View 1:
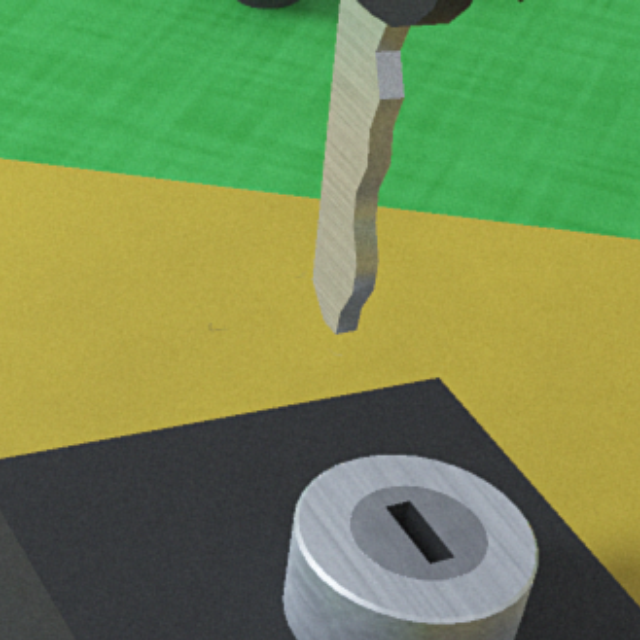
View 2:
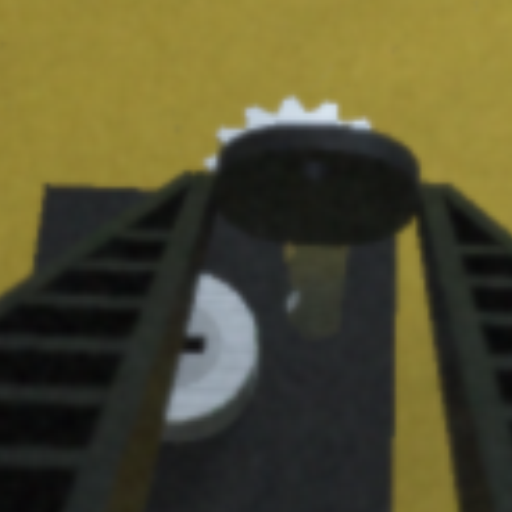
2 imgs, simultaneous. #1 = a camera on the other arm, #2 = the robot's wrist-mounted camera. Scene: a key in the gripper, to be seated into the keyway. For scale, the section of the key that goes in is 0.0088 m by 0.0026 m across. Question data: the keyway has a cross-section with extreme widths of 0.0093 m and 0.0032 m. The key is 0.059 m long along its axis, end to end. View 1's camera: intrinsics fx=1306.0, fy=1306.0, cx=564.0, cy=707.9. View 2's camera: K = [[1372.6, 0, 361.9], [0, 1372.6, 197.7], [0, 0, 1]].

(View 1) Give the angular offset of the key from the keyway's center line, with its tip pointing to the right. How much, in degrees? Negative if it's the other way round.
+1
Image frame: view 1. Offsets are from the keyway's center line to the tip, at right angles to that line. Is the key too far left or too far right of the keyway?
left
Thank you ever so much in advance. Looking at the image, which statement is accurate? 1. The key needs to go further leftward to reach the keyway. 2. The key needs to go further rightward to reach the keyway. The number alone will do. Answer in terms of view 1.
2
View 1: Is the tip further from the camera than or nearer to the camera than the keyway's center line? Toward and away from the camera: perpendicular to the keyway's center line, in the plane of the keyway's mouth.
Further
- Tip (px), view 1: (340, 325)
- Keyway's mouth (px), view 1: (419, 532)
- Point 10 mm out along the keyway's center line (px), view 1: (436, 457)
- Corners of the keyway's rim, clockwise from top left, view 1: (384, 507), (409, 501), (455, 557), (429, 564)
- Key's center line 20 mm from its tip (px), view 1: (361, 147)
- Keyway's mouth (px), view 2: (176, 343)
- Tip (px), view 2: (310, 330)
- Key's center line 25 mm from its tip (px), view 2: (314, 261)
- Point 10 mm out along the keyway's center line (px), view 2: (172, 321)
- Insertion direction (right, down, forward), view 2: [-0.05, 0.45, 0.89]
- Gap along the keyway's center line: 10.8 mm
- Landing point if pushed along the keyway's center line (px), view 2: (309, 354)
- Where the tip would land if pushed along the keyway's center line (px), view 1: (328, 406)
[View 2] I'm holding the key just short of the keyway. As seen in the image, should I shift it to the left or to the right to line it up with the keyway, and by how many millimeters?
To the left, 21.4 mm
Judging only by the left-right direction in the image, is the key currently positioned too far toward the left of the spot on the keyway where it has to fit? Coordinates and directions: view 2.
No
